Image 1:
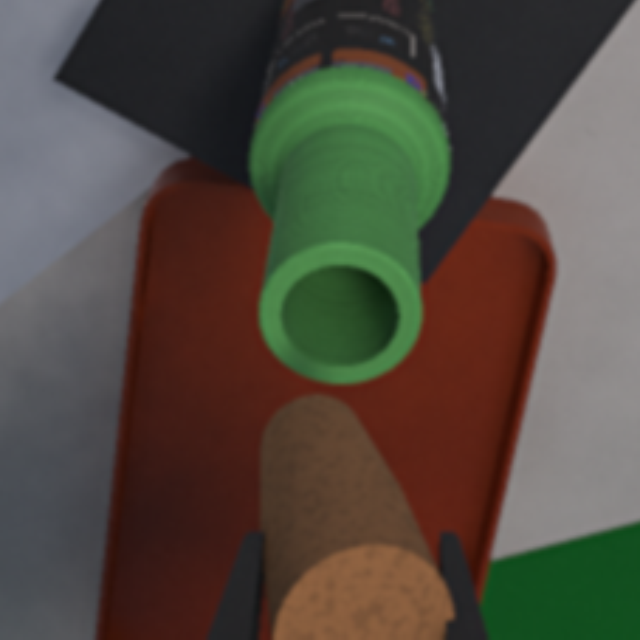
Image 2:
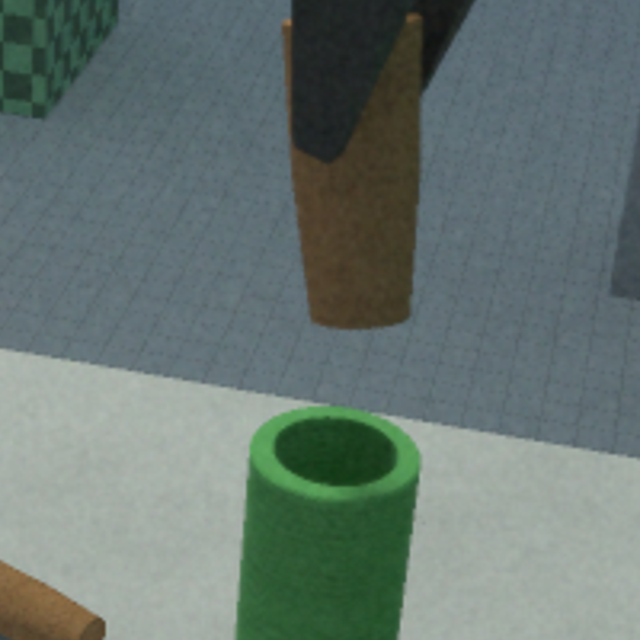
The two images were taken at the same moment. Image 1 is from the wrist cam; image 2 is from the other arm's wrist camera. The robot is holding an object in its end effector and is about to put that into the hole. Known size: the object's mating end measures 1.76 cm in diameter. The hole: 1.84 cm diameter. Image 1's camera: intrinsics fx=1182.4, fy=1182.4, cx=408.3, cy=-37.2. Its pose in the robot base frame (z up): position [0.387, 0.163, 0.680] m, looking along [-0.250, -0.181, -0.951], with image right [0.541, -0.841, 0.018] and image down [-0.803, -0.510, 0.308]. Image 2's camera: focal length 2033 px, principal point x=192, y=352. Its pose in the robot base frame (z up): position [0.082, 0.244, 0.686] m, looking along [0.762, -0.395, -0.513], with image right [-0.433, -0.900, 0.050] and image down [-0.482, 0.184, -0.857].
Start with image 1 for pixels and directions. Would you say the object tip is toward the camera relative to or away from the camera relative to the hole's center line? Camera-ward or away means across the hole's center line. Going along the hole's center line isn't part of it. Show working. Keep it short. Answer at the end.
Image 1: tip at x=312, y=444, hole at x=340, y=316
Image 2: tip at x=360, y=317, hole at x=335, y=450
Let g be the gap along the axis, d the offset away from image 1's camera, and s the offset to the right in image 1
s ≈ -2.7 mm
In image 1 it looks 16.7 mm out along the axis: 0.57 g + 0.82 d + 0.01 s = 16.7
In image 2 it looks 18.7 mm out along the axis: 0.84 g - 0.27 d + 0.48 s = 18.7
Solving: g = 24.8 mm, d = 3.1 mm
Answer: away
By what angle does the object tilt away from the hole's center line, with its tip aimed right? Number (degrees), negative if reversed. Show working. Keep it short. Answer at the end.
Tip at x=312, y=444
30 mm back along its center line: x=347, y=572
If it were straight, that would be at x=296, y=633
The difference has a component of 47.0 px right
At about 9.05 px/mm, that's 47.0 / 9.05 = 5.2 mm
Its rear end leans asin(5.2 / 30) = 10° that way, so its tip points left
Answer: -10
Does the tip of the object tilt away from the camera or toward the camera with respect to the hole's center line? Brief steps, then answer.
Tip at x=312, y=444
30 mm back along its center line: x=347, y=572
If it were straight, that would be at x=296, y=633
The difference has a component of 52.7 px toward the camera
At about 7.1 px/mm, that's 52.7 / 7.1 = 7.4 mm
Its rear end leans asin(7.4 / 30) = 14° that way, so its tip points away from the camera
Answer: away
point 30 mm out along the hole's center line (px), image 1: x=331, y=453
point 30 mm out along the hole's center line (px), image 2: x=354, y=270
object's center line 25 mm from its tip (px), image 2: x=354, y=137
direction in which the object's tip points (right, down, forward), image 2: [0.05, 0.97, 0.25]
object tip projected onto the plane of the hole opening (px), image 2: x=344, y=466
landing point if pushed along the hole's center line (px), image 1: x=321, y=333
